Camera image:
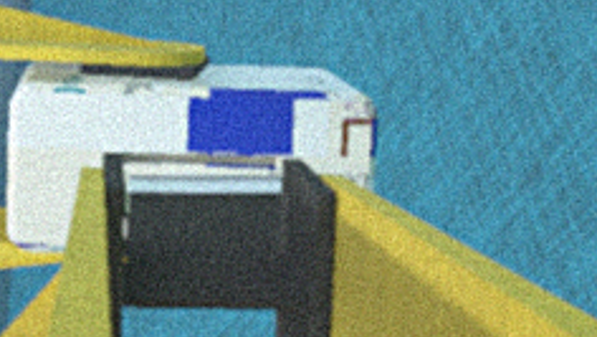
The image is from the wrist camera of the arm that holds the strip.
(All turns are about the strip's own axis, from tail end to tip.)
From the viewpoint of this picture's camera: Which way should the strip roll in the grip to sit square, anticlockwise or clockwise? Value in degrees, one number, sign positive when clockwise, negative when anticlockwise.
+2
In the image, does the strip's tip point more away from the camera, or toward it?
away
